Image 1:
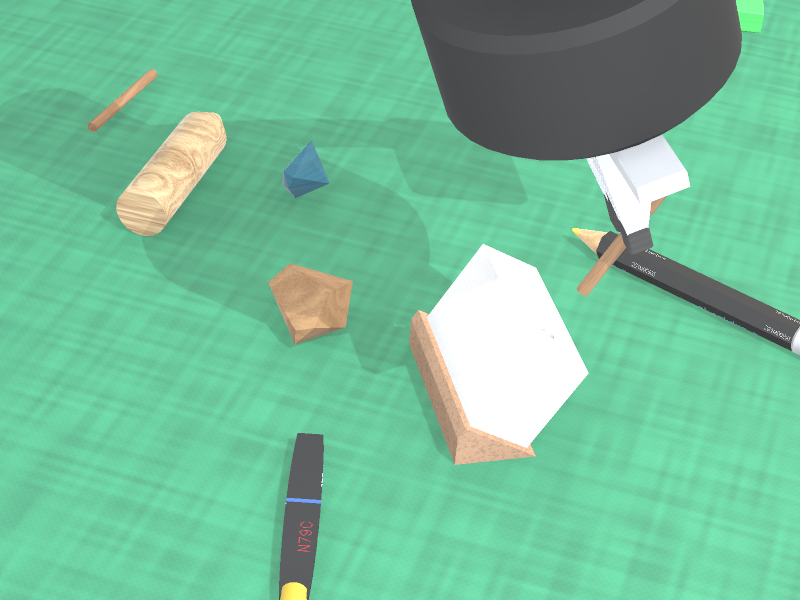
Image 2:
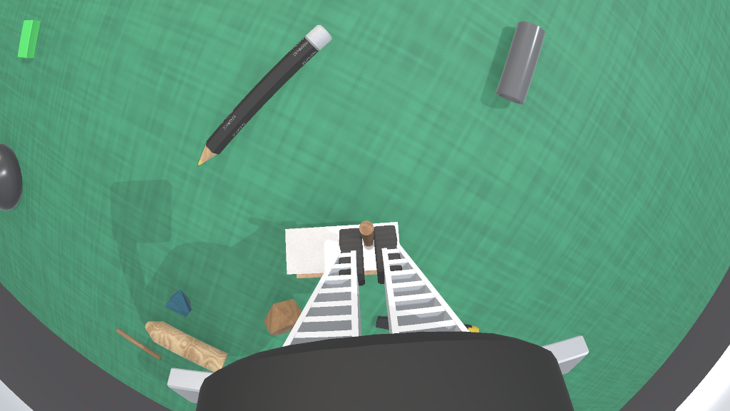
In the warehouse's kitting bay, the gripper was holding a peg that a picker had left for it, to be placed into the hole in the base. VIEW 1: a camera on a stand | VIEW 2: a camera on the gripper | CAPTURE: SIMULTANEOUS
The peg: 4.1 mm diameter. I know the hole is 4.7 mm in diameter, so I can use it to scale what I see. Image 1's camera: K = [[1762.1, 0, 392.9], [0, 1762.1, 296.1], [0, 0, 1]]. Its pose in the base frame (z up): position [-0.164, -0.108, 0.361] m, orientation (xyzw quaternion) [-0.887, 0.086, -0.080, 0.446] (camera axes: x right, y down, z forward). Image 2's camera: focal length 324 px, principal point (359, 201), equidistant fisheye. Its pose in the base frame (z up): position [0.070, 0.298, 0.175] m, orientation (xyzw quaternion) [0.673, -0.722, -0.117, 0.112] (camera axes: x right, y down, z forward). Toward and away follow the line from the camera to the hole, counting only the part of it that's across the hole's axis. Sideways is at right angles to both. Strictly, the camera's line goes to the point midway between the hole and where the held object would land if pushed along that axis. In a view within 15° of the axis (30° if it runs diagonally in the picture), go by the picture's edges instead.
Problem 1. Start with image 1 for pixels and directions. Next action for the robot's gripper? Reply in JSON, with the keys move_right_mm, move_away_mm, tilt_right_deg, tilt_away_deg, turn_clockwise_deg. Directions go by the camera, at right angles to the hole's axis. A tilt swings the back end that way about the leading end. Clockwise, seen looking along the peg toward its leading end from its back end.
{"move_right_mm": 0.0, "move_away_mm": 0.0, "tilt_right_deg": 0, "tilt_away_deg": 0, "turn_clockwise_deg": 0}
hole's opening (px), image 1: (548, 332)
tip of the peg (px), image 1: (581, 291)
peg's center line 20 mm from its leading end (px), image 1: (621, 242)
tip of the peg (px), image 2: (368, 241)
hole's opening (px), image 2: (368, 244)
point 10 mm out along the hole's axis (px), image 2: (368, 243)
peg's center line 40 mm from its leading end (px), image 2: (367, 231)
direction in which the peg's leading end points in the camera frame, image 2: [0.04, 0.20, 0.98]
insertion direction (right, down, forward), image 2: [0.03, 0.20, 0.98]
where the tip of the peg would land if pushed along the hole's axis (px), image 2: (368, 244)
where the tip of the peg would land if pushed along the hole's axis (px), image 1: (548, 332)
